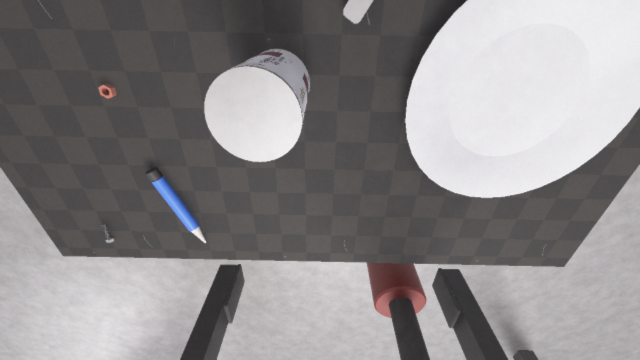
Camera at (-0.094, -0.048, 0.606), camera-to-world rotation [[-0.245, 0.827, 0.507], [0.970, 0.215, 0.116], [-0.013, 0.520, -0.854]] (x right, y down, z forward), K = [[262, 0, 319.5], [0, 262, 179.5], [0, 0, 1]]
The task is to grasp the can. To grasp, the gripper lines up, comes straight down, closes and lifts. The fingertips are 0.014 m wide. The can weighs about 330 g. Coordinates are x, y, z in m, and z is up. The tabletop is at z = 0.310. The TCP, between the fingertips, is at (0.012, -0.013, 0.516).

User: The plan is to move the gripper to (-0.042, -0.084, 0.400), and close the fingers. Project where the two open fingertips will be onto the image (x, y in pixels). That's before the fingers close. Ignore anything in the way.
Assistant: (196, 84) and (325, 86)

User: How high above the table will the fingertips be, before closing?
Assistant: 0.090 m

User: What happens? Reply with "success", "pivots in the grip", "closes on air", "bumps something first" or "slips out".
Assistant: success
